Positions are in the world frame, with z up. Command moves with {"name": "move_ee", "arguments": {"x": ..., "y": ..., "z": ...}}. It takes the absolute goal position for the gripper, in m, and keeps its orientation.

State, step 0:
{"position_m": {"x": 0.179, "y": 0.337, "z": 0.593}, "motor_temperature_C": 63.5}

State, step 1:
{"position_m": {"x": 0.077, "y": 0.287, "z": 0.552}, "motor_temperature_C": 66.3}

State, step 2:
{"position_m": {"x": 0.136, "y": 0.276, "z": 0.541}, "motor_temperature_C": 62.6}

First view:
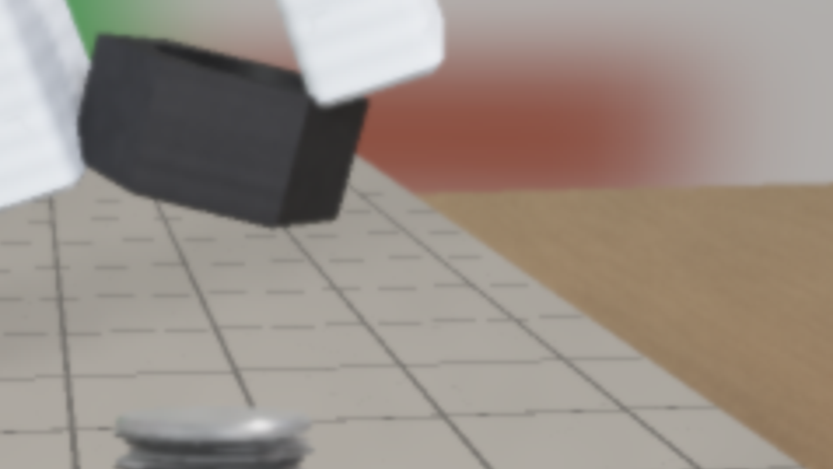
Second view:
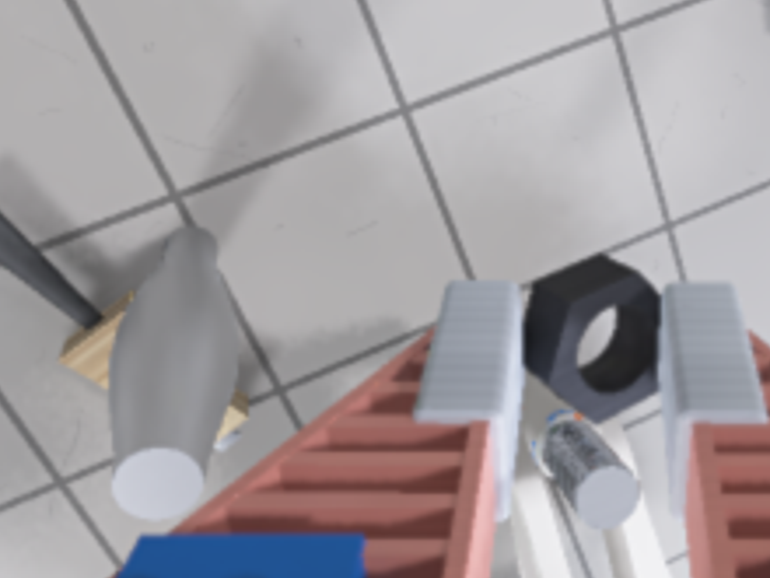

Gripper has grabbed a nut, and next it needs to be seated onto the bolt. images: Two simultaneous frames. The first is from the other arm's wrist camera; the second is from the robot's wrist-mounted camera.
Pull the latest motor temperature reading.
62.6 C
